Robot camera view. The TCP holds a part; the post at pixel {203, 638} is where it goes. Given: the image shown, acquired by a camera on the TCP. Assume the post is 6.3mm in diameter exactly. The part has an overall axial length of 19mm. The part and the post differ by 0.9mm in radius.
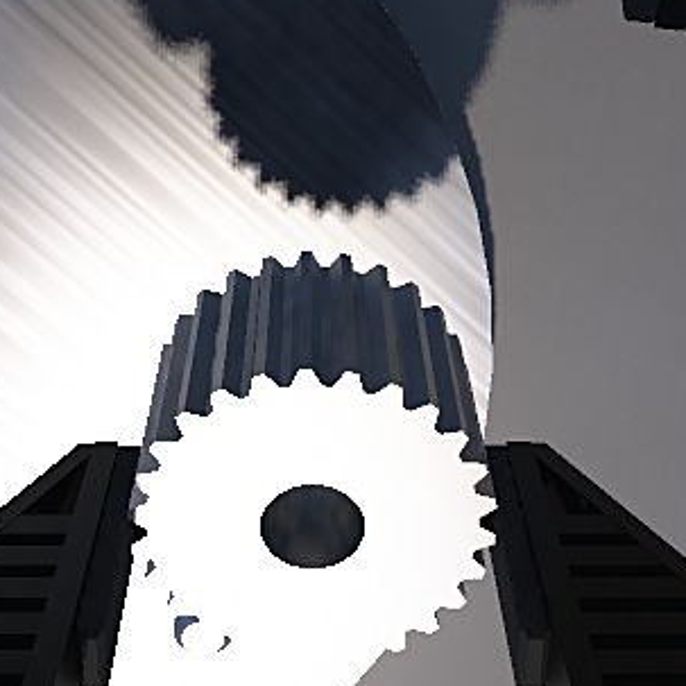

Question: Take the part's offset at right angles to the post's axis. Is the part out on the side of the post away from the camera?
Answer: No

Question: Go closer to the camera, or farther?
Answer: Farther.

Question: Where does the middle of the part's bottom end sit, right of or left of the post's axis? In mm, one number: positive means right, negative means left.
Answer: 8.8

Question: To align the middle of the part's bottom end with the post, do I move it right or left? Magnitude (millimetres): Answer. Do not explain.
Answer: 8.8 mm left
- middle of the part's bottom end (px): (312, 390)
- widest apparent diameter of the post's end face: 42 px
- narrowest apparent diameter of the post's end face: 33 px
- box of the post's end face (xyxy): [182, 622, 223, 654]
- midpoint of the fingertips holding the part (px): (312, 469)
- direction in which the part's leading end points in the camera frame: [0.00, -0.38, 0.92]
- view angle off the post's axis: 43 degrees
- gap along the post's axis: 2.3 mm
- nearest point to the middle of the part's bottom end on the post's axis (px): (201, 655)
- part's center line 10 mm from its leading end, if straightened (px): (312, 455)
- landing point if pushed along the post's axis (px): (312, 376)
